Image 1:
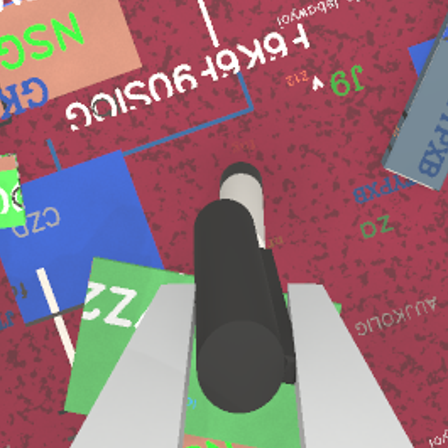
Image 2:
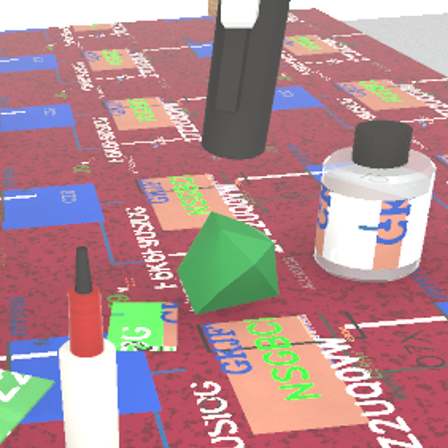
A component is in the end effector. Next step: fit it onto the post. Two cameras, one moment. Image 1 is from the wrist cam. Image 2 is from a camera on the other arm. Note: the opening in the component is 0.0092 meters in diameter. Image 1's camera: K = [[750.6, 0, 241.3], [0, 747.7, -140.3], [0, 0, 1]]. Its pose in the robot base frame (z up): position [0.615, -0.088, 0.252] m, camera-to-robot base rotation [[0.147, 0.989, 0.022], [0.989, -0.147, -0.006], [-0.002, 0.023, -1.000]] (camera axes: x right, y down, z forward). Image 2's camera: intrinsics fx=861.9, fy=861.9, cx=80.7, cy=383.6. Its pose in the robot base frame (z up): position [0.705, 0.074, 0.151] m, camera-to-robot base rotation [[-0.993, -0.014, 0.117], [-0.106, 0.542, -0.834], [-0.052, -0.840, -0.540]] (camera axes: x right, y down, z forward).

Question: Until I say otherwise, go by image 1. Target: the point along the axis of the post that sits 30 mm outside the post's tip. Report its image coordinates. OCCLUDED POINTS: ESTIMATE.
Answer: (239, 404)
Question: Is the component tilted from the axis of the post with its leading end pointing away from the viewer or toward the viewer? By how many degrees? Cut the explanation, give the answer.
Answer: Away, 6°
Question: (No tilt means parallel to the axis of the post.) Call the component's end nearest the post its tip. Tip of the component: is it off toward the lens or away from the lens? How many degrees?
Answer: Away from the lens, 6°
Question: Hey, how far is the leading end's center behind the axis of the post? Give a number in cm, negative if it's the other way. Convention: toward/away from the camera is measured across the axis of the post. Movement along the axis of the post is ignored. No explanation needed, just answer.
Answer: -3.26
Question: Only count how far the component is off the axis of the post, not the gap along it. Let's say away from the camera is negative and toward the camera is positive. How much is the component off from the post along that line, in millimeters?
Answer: +32.6 mm
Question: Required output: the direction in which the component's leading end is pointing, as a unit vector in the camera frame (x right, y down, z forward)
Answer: [-0.07, 0.08, 0.99]
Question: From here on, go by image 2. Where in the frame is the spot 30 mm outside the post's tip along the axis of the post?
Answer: (74, 114)
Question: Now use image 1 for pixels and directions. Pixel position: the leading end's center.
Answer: (224, 229)
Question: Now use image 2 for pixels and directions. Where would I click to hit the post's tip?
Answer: (81, 248)
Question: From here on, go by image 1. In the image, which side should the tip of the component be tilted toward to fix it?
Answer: Right
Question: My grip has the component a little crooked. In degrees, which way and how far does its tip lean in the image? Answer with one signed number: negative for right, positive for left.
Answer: 4°
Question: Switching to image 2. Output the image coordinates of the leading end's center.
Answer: (232, 146)
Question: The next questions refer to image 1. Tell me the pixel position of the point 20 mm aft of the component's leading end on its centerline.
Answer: (229, 273)
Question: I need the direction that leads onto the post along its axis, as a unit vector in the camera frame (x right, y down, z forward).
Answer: [0.00, -0.02, 1.00]
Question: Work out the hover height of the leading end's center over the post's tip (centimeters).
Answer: 2.31 cm
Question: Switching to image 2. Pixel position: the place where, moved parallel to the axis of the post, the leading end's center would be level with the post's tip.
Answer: (228, 250)
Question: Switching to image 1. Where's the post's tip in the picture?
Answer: (240, 312)
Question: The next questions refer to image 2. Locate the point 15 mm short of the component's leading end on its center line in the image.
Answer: (243, 73)
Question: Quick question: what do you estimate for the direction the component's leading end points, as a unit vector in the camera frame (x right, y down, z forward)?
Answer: [-0.03, 0.78, 0.62]
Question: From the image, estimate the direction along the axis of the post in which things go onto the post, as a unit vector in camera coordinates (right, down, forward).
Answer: [0.05, 0.84, 0.54]
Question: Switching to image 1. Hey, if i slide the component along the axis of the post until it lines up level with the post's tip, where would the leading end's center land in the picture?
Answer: (226, 181)
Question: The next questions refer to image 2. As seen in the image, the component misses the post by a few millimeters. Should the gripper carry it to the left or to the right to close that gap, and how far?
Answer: To the left, 32.8 mm
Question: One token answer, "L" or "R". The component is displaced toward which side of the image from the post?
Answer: R
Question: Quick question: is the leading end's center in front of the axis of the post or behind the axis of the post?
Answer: In front
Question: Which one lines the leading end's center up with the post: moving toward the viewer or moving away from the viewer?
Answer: Away
